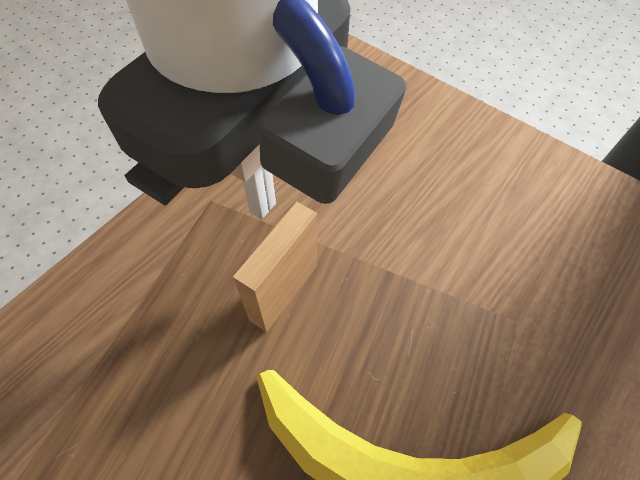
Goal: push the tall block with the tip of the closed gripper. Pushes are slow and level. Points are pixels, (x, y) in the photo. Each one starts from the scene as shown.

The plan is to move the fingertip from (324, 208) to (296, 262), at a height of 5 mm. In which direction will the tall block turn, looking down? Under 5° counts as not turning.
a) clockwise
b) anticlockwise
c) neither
c

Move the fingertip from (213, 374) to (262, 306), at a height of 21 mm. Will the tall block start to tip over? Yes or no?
No

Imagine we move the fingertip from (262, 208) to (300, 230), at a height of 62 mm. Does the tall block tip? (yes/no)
yes
